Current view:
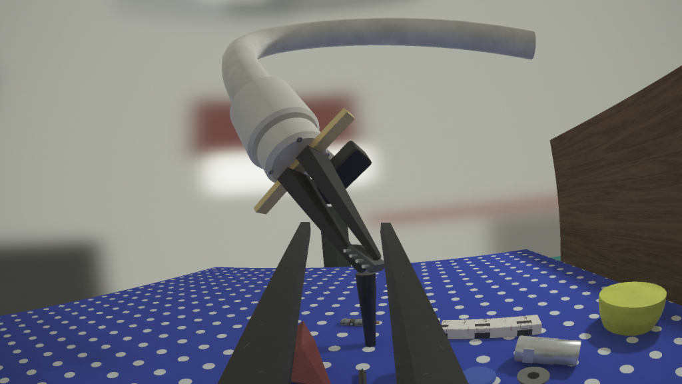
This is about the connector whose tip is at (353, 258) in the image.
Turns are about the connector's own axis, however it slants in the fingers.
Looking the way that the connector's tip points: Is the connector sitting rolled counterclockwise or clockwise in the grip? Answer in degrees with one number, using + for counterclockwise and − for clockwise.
-15.0

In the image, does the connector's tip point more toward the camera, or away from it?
Toward

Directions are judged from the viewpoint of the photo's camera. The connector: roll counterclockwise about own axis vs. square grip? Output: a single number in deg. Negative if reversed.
+15.0

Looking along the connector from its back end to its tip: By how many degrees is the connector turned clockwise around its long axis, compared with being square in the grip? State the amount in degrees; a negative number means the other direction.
+15.0
